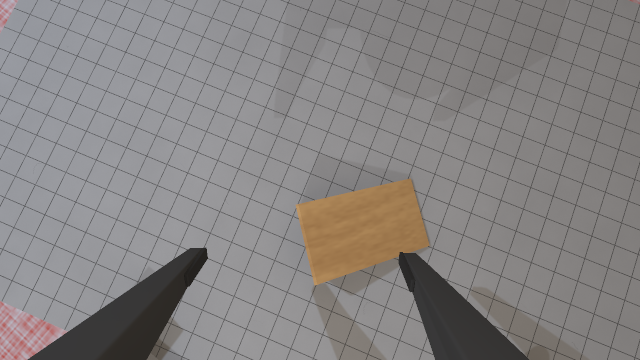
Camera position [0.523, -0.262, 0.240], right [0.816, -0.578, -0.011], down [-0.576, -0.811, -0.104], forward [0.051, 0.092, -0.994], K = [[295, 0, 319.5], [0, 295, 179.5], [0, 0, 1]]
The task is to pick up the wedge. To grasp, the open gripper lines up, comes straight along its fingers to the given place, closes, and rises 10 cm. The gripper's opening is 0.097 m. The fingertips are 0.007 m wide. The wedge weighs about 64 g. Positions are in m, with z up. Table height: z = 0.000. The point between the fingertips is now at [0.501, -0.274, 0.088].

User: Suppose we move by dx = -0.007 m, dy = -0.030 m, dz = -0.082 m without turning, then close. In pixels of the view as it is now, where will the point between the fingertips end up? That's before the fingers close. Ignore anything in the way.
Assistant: [324, 276]

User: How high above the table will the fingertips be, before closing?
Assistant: 0.006 m

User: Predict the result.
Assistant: A finger catches its edge, and pushes it aside.

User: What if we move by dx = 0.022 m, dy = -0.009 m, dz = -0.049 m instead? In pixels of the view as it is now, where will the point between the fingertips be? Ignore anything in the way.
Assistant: [342, 236]

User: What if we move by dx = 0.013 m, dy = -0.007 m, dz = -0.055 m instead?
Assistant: [329, 239]

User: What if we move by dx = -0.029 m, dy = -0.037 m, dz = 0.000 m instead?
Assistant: [298, 353]

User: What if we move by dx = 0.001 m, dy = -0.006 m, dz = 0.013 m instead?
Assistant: [310, 267]

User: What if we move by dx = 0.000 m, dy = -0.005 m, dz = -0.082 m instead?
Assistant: [313, 244]

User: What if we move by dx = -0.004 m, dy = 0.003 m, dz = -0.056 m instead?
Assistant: [300, 243]

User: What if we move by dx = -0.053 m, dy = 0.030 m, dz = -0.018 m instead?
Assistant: [198, 261]
